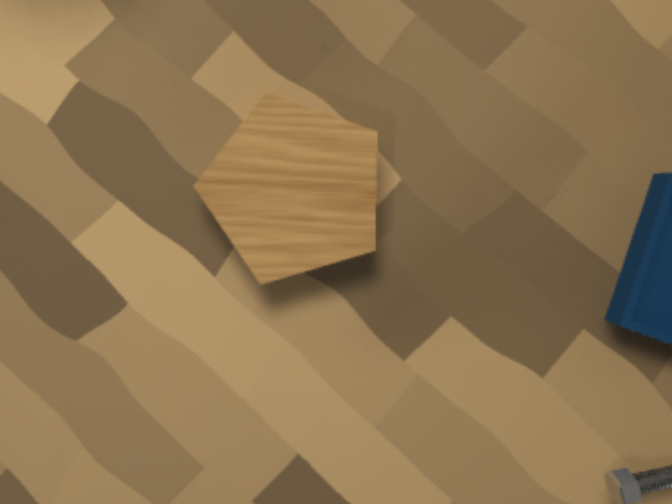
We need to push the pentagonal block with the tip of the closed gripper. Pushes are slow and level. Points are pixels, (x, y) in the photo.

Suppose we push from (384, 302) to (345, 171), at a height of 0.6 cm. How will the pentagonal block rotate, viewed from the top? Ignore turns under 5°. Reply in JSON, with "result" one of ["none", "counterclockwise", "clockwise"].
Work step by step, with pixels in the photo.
In the photo, it goes mostly up.
The center of mass is at (293, 189).
The push's line passes right of the center of mass.
Pushing up, right of the center of mass, turns it counterclockwise.
Answer: {"result": "counterclockwise"}
